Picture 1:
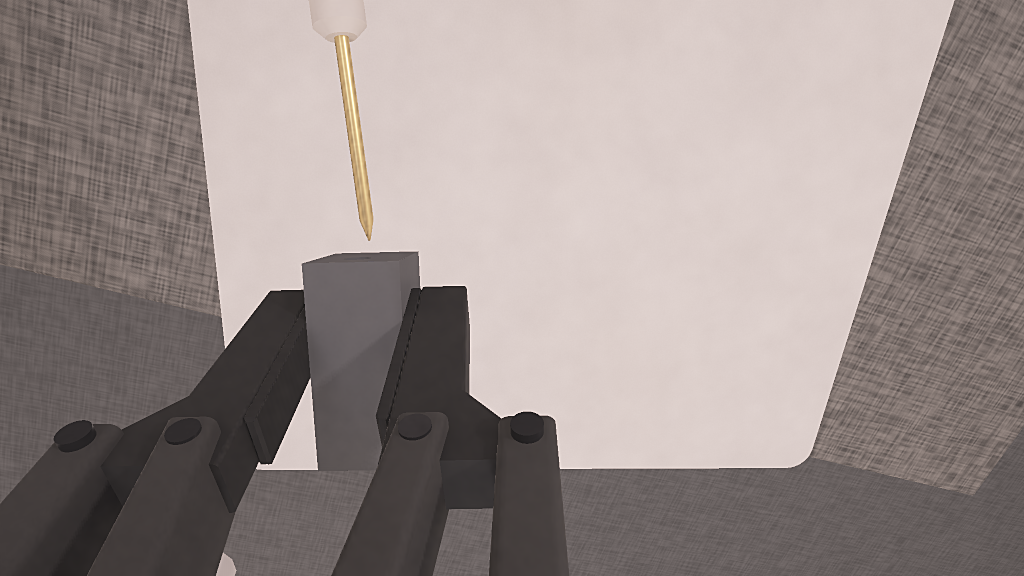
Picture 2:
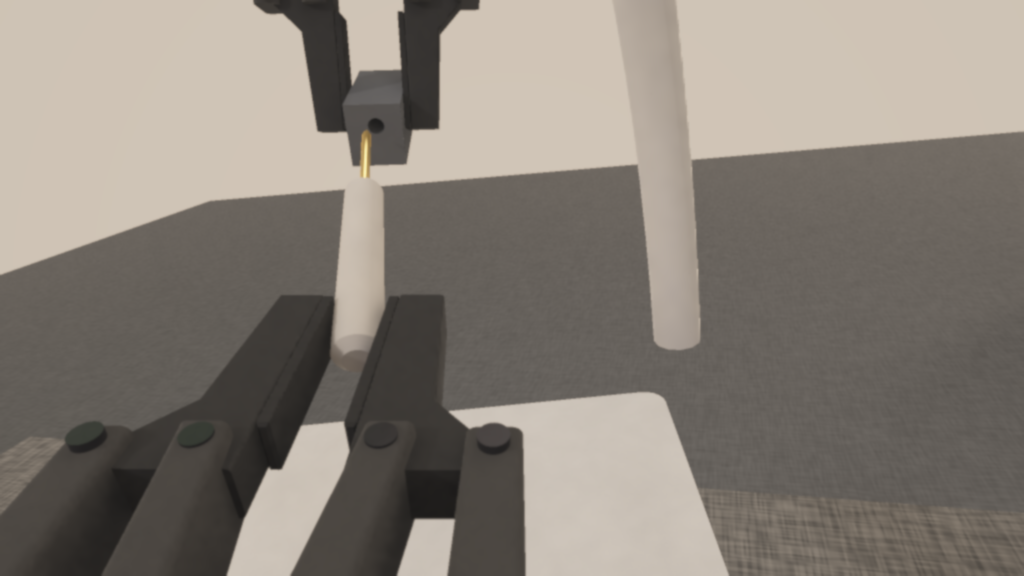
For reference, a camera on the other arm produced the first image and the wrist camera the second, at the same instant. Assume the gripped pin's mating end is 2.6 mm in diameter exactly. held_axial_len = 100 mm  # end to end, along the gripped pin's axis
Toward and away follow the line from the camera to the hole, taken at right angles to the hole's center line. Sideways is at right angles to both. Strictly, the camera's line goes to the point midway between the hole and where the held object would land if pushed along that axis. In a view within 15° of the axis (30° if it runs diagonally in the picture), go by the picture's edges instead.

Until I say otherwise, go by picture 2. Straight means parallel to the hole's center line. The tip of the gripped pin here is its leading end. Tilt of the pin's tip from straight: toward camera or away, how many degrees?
Toward, 1.6°
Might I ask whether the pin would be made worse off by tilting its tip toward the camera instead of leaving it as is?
Yes
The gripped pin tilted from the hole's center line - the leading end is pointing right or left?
left
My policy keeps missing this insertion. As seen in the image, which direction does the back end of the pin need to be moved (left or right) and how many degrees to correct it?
Left, 6.8 degrees
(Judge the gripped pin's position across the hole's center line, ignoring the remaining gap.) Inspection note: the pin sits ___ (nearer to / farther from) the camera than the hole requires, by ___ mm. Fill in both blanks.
Farther from, 1.1 mm
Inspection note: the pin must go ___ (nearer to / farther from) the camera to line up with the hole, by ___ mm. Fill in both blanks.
Nearer to, 1.1 mm
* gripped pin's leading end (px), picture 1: (369, 240)
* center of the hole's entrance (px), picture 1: (357, 258)
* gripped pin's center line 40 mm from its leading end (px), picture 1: (339, 23)
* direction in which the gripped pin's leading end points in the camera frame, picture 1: [0.12, 0.99, 0.07]
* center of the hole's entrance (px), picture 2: (376, 126)
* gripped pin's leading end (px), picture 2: (366, 130)
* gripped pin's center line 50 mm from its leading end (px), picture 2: (363, 215)
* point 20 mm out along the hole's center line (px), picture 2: (368, 150)
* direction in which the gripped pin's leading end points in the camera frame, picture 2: [-0.17, -0.62, 0.77]
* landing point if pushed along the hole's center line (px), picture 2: (368, 126)
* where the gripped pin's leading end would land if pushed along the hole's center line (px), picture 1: (370, 258)
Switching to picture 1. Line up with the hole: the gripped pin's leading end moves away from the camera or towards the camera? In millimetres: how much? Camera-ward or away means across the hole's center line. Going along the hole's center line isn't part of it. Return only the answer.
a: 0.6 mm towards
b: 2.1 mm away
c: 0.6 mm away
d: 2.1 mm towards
c
